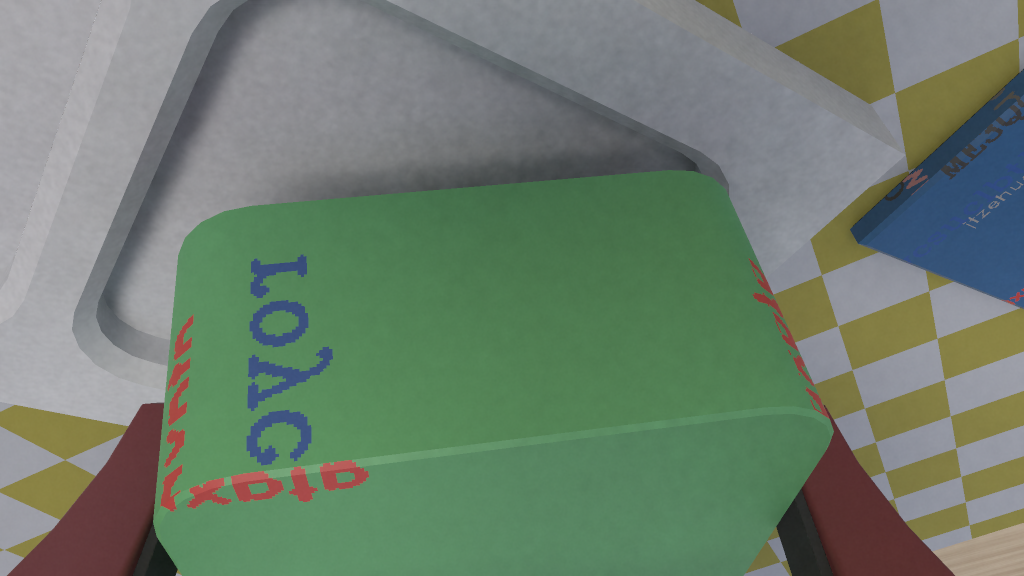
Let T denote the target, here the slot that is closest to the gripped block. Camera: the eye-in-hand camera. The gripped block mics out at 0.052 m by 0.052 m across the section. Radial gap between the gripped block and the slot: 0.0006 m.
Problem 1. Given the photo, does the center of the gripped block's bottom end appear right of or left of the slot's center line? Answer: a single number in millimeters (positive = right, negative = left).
6.1

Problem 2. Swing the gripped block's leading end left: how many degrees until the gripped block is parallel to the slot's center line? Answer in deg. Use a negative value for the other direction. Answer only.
-1

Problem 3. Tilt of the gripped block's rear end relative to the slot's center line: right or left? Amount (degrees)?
right, 1°

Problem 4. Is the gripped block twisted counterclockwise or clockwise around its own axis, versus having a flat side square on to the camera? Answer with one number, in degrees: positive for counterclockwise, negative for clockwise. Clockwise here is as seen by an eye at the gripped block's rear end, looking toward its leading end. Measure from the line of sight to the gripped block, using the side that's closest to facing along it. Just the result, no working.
-5

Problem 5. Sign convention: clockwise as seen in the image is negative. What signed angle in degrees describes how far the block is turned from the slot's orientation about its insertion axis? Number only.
31

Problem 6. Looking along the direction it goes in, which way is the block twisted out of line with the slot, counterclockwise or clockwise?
It's twisted 31° counterclockwise out of line.

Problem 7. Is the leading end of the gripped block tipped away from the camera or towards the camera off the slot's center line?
towards

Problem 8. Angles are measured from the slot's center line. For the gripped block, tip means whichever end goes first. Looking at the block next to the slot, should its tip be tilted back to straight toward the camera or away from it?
Its tip should be tilted back away from the camera.

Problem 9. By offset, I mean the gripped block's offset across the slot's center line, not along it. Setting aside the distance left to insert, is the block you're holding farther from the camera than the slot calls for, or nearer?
Farther

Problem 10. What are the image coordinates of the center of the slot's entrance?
(401,277)

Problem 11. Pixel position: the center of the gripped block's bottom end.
(465,353)

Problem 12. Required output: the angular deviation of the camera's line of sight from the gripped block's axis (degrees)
56°

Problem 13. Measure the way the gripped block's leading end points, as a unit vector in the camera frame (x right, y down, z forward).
[-0.17, -0.77, 0.62]

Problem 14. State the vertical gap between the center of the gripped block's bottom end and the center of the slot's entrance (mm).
5.7 mm

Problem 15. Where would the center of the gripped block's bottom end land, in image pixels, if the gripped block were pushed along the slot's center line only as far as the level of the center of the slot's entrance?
(460,315)

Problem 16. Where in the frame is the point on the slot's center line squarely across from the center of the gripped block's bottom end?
(404,317)
